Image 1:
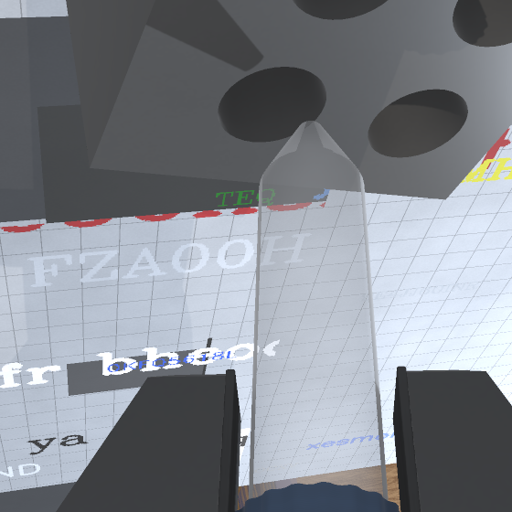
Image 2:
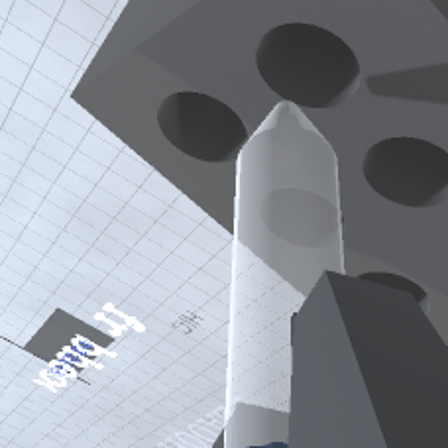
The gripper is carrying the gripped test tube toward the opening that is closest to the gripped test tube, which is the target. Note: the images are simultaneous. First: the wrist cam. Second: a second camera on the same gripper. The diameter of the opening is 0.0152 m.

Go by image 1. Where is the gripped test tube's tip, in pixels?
(310, 130)

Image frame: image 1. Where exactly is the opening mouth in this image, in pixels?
(272, 106)

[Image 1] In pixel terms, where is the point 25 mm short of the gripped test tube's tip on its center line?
(313, 264)

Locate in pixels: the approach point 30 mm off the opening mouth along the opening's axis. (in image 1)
(322, 293)

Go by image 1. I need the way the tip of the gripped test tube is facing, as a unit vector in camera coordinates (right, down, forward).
[0.01, -0.74, 0.68]

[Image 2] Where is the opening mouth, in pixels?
(307, 67)

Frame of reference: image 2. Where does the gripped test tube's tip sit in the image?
(286, 110)

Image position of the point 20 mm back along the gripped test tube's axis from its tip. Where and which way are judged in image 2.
(287, 208)

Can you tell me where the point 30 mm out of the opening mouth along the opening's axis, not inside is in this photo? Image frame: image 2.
(241, 227)

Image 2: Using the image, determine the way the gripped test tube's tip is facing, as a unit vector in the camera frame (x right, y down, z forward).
[0.01, -0.74, 0.68]

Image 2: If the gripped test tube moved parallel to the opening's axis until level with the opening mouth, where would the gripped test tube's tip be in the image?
(296, 85)

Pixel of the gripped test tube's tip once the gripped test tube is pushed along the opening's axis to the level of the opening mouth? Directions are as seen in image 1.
(301, 101)

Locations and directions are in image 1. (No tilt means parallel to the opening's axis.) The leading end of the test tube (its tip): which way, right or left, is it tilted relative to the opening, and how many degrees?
Right, 10°

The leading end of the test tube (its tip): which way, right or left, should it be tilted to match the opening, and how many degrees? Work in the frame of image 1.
Left, 10°

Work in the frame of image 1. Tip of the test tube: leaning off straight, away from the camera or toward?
Away

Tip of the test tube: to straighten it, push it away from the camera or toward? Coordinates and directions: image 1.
Toward

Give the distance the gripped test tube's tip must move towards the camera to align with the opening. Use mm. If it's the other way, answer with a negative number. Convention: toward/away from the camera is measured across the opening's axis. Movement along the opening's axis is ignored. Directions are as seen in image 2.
+4.1
